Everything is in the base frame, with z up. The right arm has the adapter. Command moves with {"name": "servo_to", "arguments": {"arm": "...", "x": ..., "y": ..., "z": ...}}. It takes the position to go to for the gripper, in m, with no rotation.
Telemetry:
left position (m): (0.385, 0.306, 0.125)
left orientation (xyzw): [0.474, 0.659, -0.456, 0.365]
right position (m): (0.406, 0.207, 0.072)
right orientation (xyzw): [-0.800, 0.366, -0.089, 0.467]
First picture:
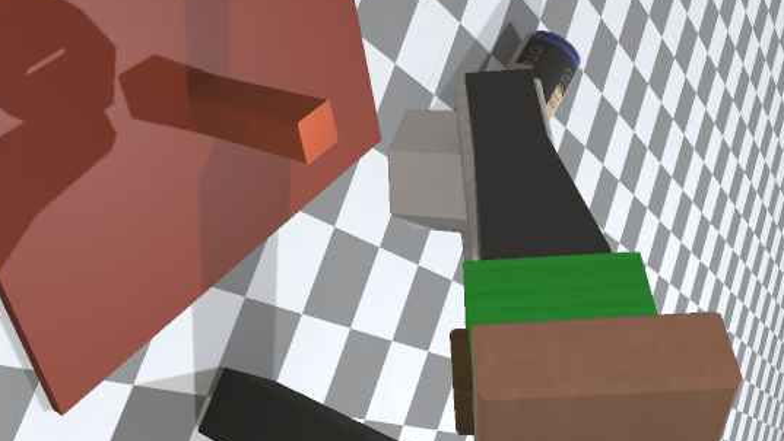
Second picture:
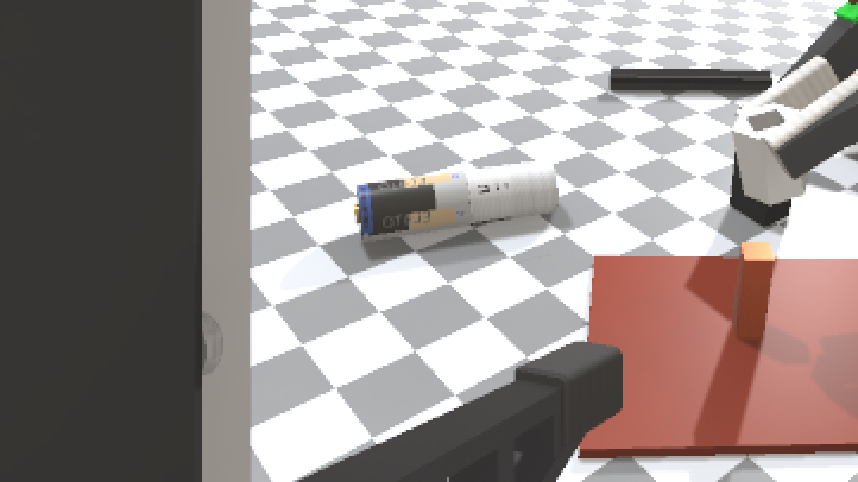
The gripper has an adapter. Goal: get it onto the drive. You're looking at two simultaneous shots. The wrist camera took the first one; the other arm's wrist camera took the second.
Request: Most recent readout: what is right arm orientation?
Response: [-0.800, 0.366, -0.089, 0.467]
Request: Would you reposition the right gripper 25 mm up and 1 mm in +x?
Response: {"name": "servo_to", "arguments": {"arm": "right", "x": 0.407, "y": 0.207, "z": 0.097}}
